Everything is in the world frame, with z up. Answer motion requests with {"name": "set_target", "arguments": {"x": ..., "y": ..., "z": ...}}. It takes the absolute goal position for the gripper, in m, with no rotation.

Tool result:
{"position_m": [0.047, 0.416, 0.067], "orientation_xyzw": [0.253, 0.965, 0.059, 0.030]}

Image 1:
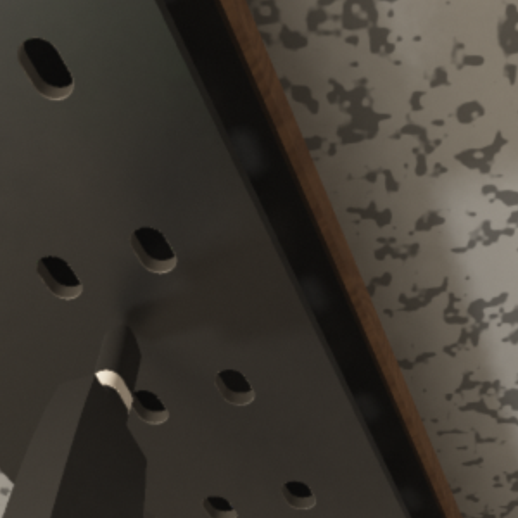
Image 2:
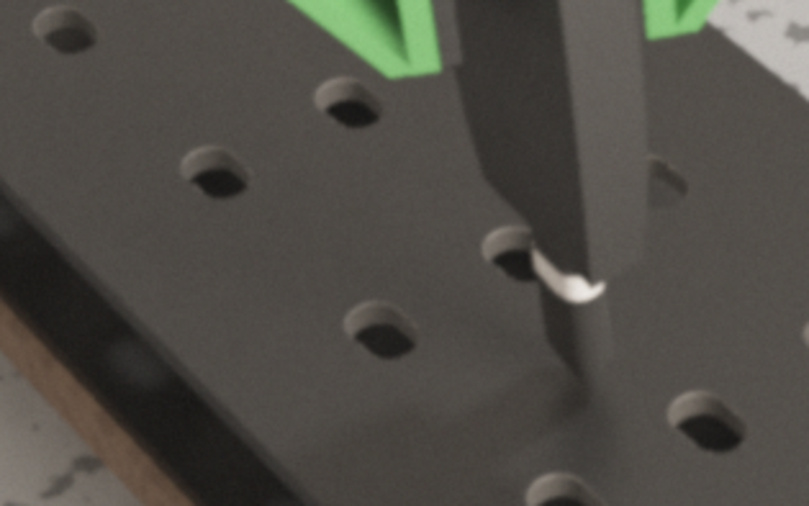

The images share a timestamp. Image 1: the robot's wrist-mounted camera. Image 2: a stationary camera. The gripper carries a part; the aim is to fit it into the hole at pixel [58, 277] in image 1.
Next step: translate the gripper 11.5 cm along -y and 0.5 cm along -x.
{"name": "set_target", "arguments": {"x": 0.042, "y": 0.301, "z": 0.067}}

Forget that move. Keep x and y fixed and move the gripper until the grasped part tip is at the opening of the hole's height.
{"name": "set_target", "arguments": {"x": 0.047, "y": 0.416, "z": 0.065}}
